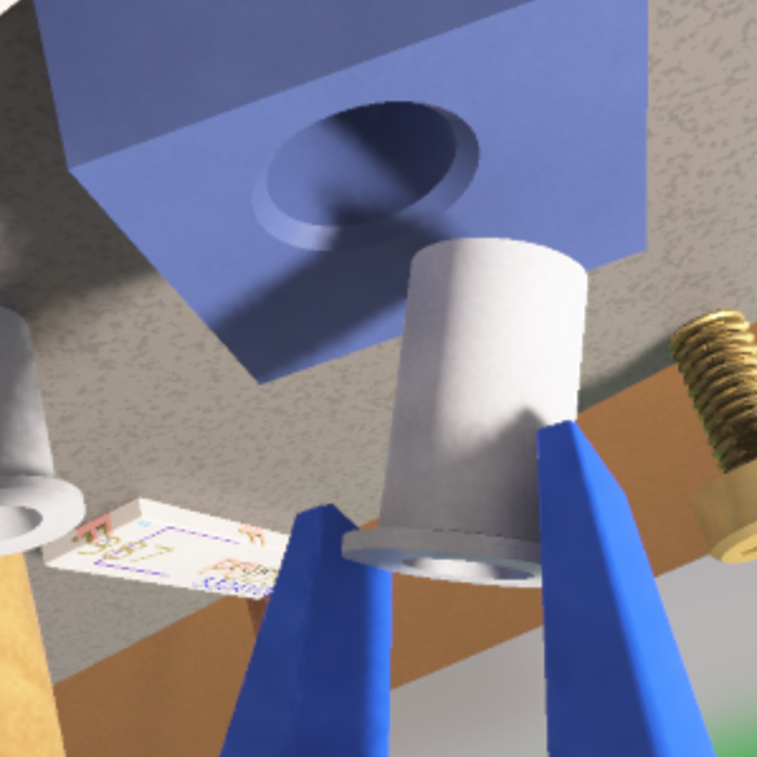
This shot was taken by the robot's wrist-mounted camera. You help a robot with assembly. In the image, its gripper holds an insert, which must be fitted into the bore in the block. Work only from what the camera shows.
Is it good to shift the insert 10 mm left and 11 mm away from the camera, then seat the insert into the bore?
No. That move goes the wrong way. Swing the insert's tail end 24 degrees right and 5 degrees towards the camera, pivoting on its tip. Move the insert 10 mm left and 11 mm towards the camera. Then push it straight in.
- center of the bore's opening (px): (368, 182)
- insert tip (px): (499, 274)
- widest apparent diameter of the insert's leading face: 176 px
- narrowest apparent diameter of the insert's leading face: 66 px
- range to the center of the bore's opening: 12.2 cm
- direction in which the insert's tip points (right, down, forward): [0.11, -0.97, 0.22]
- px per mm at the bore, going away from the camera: 5.5
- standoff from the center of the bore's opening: 10 mm
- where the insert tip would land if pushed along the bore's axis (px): (474, 205)
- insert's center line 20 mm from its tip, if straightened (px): (554, 430)
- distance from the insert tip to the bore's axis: 15 mm
